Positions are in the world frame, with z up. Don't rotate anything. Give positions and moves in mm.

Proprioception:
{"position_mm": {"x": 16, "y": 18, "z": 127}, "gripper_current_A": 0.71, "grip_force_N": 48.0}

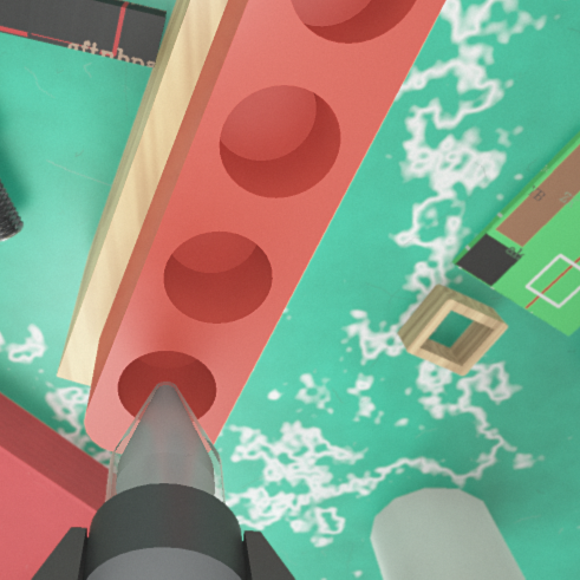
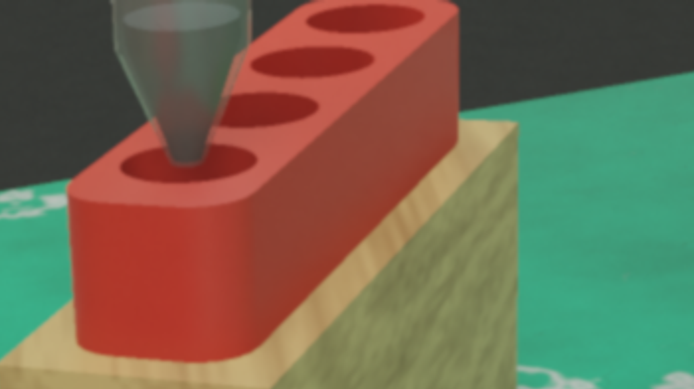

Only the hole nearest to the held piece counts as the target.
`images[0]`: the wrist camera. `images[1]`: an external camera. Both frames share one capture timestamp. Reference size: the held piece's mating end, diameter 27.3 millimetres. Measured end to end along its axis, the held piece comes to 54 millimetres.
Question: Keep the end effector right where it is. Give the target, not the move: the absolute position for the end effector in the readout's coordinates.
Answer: {"x": 16, "y": 18, "z": 127}
